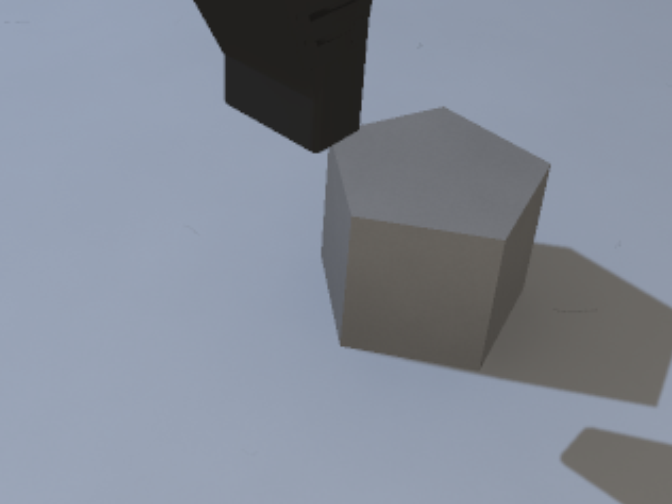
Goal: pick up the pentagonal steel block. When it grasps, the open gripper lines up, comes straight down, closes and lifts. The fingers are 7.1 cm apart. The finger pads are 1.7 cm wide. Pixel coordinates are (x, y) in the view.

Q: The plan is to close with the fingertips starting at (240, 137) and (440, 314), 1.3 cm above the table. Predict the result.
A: A finger hits the pentagonal steel block on the way in.
